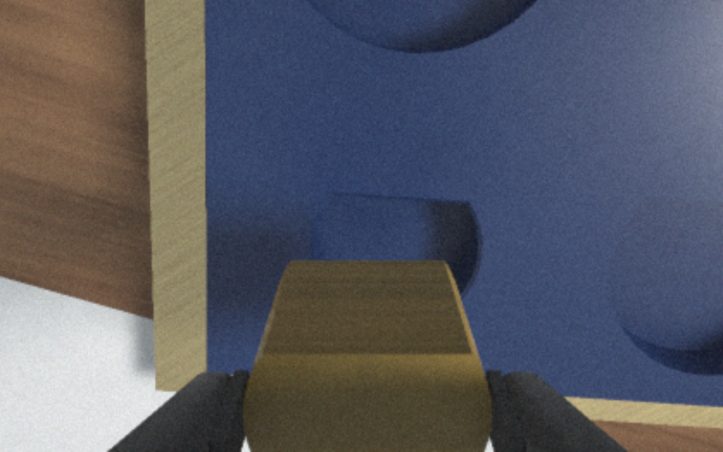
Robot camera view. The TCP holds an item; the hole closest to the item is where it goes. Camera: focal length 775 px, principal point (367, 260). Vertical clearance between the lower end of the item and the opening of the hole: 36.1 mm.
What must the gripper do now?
Twist the item 4° clockwise, as seen from its back end. Shift the item 6 mm to the right. Then push it straight in.
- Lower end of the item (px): (367, 310)
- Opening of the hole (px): (395, 249)
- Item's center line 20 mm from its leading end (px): (367, 353)
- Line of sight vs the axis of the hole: 18°
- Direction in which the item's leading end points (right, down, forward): [0.00, -0.31, 0.95]
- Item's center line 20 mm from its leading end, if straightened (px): (364, 353)
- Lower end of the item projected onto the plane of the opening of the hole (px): (371, 253)
